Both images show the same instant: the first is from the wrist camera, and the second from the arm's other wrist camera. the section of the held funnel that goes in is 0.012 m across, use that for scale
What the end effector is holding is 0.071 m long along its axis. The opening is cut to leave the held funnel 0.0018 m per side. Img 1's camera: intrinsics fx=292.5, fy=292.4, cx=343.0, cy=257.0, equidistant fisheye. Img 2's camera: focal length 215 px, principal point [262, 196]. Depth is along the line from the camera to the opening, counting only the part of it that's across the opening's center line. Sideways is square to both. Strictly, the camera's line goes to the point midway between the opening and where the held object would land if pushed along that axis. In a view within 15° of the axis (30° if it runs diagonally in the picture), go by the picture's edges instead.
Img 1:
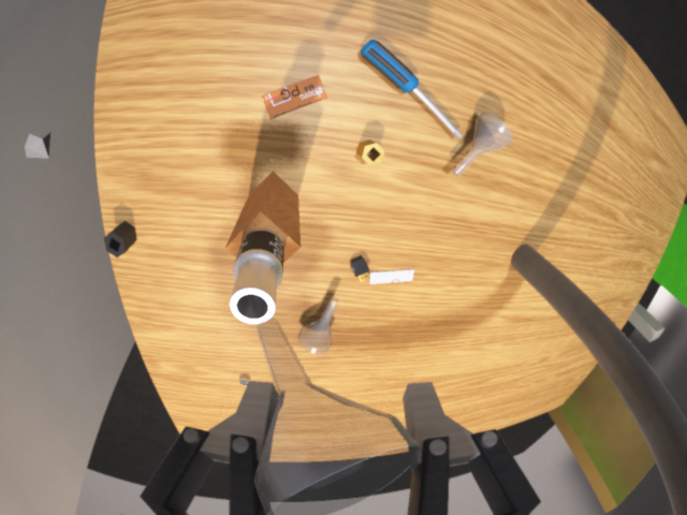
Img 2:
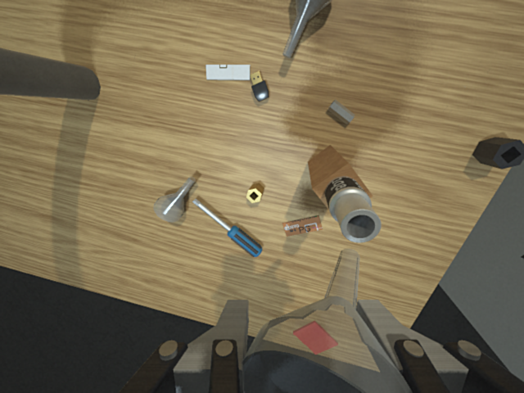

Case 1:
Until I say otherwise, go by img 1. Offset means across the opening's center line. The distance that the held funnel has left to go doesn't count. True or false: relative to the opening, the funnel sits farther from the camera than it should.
False

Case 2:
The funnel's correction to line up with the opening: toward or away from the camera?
Away

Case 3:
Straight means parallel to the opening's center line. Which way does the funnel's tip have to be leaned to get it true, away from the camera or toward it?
Toward

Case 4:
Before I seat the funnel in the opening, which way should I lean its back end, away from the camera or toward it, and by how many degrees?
Away from the camera, by 5 degrees.

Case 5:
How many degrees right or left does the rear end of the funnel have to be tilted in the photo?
17° left.

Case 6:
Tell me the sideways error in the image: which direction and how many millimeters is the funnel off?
Right, 7.7 mm

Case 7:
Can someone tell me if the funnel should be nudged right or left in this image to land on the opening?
It should be nudged left.

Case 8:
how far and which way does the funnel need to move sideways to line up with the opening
7.7 mm left
